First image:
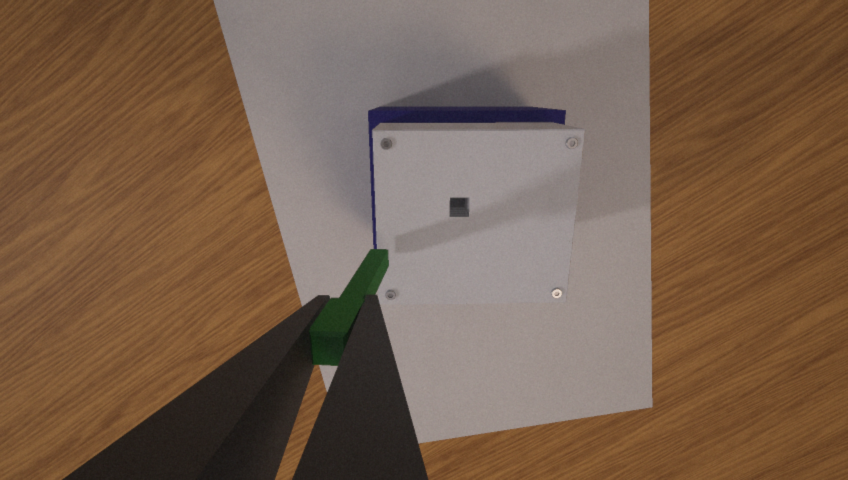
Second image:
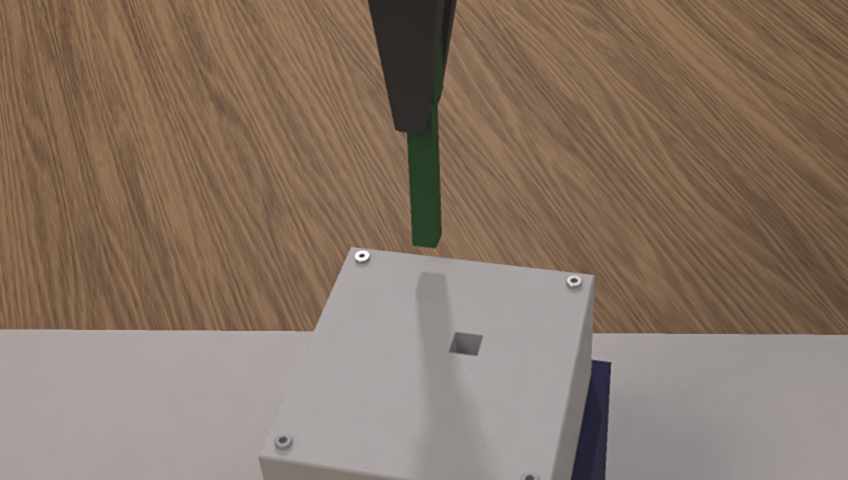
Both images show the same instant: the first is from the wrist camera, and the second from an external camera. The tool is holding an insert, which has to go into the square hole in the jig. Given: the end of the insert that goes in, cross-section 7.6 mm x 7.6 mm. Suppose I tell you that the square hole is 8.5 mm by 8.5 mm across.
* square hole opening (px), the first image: [459, 207]
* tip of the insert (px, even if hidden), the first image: [380, 257]
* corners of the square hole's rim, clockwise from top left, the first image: [449, 197], [469, 197], [469, 216], [449, 217]
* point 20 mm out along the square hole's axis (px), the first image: [464, 220]
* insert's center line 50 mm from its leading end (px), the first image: [349, 311]
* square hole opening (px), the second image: [466, 343]
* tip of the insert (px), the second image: [427, 241]
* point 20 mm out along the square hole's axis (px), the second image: [462, 293]
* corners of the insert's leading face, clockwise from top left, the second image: [419, 234], [440, 236], [435, 248], [414, 246]
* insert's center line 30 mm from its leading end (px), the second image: [423, 157]
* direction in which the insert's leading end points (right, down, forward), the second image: [0.04, 0.83, 0.56]
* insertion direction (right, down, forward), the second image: [0.07, 0.76, 0.65]
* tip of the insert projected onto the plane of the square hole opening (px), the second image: [428, 259]
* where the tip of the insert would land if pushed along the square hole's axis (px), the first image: [381, 251]
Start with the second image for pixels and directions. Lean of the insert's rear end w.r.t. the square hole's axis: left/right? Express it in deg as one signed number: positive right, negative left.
2.1
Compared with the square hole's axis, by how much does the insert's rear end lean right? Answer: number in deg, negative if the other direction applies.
2.1
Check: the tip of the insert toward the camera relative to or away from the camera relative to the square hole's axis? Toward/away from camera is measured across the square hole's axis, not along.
away
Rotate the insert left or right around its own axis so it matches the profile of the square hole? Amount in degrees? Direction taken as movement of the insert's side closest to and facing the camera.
0.0°
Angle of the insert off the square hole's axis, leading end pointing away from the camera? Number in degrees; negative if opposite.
-6.6
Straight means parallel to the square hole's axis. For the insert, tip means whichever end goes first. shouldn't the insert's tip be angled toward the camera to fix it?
no
